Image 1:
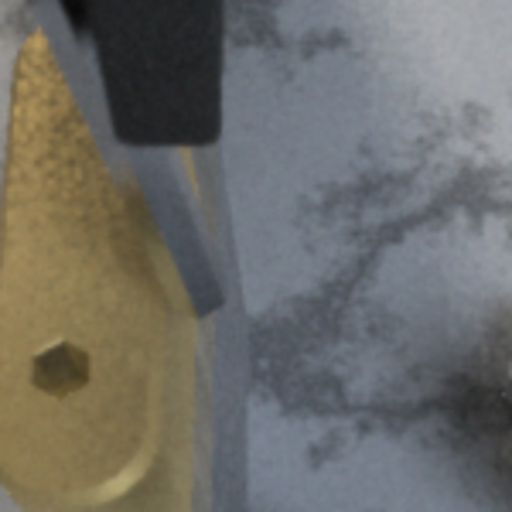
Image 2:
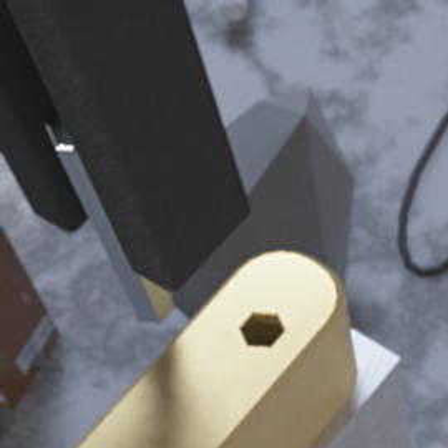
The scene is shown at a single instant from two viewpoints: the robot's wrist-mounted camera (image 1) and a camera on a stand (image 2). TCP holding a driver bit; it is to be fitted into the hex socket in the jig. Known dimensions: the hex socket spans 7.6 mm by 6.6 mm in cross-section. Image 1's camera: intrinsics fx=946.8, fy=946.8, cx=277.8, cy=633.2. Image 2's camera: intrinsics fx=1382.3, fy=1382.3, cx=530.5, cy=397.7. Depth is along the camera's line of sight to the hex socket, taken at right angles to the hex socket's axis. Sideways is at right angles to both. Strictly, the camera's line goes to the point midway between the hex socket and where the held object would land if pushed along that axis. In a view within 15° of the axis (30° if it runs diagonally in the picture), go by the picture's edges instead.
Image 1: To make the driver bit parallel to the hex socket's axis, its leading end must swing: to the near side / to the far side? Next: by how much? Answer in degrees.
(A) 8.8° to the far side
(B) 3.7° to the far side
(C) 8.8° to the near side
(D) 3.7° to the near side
A
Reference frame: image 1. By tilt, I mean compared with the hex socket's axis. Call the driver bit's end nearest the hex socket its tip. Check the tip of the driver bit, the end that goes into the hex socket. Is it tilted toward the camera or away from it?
Toward the camera
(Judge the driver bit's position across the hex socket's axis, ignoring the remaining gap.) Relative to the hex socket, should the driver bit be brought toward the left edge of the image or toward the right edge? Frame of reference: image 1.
It should be brought toward the left edge.
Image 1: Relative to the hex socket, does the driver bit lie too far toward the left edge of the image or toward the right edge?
It lies too far toward the right edge.
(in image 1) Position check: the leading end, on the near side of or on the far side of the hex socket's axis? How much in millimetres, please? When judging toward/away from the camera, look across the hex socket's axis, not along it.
1.2 mm to the far side
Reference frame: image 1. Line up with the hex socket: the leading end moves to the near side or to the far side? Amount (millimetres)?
1.2 mm to the near side
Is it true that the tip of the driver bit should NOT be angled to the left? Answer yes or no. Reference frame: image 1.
no
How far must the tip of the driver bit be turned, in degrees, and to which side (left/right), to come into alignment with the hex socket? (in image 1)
6.3 degrees, left
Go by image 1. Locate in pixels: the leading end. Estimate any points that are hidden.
(201, 297)
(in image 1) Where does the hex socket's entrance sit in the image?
(60, 368)
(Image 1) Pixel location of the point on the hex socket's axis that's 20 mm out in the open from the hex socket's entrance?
(3, 262)
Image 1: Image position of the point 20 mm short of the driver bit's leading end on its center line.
(143, 159)
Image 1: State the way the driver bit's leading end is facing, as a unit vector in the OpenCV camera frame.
[0.21, 0.34, 0.92]
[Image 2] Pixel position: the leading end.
(153, 306)
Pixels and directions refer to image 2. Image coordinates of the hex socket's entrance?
(262, 329)
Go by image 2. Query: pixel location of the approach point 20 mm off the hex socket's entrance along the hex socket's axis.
(242, 262)
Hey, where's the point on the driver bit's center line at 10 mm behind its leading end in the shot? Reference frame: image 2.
(143, 283)
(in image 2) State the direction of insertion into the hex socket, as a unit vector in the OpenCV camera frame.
[-0.02, 0.47, 0.88]
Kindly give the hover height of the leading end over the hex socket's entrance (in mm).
2.1
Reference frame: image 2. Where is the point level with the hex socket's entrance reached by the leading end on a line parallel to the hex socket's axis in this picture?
(156, 313)
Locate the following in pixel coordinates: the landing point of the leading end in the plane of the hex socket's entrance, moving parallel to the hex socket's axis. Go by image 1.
(204, 307)
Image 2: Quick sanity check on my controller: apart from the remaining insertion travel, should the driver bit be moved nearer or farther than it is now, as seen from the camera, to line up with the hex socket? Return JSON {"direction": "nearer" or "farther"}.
{"direction": "nearer"}
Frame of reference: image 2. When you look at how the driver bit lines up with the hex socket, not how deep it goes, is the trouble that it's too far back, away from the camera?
Yes
